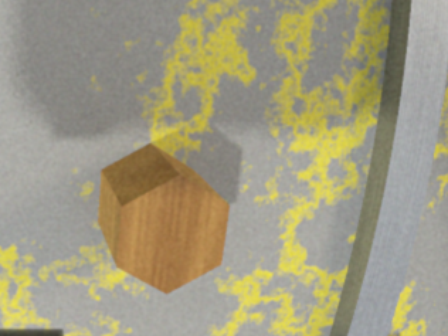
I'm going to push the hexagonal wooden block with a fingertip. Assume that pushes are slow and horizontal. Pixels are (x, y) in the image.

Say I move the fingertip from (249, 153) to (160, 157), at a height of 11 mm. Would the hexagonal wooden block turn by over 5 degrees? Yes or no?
Yes
